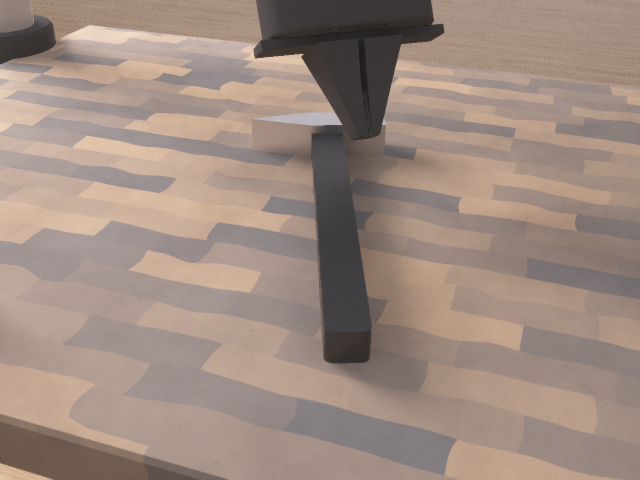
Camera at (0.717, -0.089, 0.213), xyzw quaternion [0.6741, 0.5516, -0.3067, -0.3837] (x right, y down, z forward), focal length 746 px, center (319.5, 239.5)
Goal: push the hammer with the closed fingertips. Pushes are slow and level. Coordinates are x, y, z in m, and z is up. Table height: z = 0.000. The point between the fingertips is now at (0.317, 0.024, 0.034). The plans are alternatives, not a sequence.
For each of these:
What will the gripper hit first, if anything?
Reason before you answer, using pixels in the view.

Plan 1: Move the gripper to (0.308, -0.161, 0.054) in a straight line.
Path of the gripper's tip: (365, 138) to (37, 123)
Height above the table: 0.034 m to 0.054 m
Nothing is in the way.
Answer: Nothing

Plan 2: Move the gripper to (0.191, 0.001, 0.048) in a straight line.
Path of the gripper's tip: (365, 138) to (291, 54)
Height above the table: 0.034 m to 0.048 m
Nothing is in the way.
Answer: Nothing
